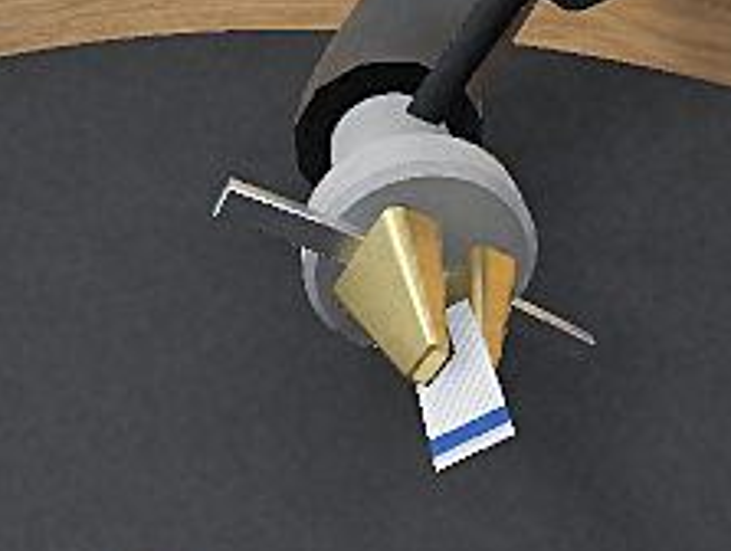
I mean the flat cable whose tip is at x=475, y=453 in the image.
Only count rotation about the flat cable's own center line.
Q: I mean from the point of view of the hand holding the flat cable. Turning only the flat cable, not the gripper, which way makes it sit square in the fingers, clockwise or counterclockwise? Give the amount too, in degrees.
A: clockwise, 30°
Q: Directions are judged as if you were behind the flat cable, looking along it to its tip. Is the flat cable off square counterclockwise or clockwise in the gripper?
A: counterclockwise
